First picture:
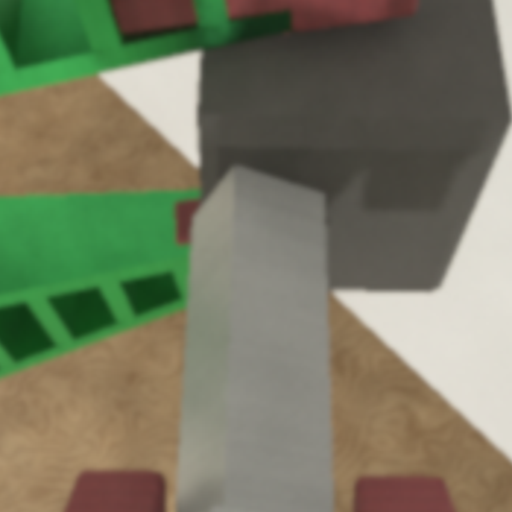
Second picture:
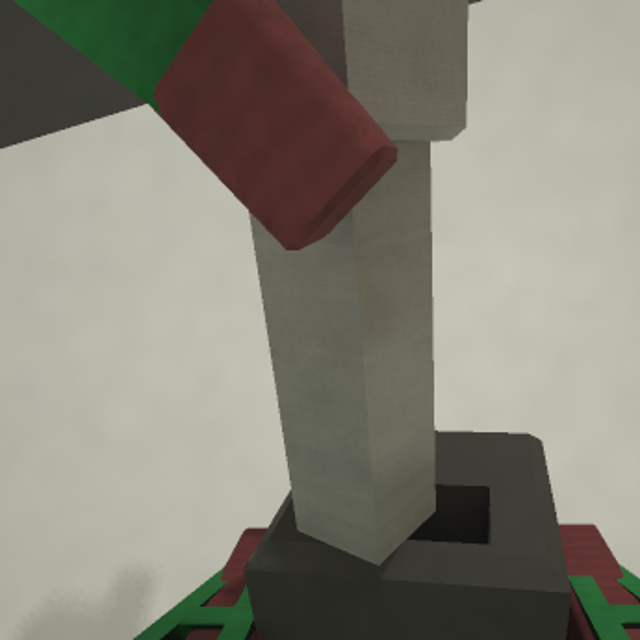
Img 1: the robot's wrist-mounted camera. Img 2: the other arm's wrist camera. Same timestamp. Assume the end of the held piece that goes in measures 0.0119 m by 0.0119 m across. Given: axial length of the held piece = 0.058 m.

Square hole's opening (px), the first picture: [278, 243]
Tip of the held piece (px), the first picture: [257, 206]
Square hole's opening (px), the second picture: [440, 510]
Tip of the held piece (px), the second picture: [367, 520]
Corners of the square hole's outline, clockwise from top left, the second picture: [398, 482], [490, 486], [490, 544], [383, 538]
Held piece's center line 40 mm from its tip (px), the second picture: [337, 147]
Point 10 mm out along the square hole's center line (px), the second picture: [439, 438]
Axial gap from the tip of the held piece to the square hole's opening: 0 mm
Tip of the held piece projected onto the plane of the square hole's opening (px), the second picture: [367, 521]
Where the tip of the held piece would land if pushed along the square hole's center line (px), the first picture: [257, 205]
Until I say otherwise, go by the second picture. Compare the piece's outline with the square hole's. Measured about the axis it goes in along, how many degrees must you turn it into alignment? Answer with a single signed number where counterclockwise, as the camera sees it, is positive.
+26 degrees
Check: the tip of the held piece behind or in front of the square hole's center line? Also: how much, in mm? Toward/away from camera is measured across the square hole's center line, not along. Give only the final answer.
In front, 2 mm
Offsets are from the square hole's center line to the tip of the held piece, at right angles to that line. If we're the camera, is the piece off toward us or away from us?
toward us
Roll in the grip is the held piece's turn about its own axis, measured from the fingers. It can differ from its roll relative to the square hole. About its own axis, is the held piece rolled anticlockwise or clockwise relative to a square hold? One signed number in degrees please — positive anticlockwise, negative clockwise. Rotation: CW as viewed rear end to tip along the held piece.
-28
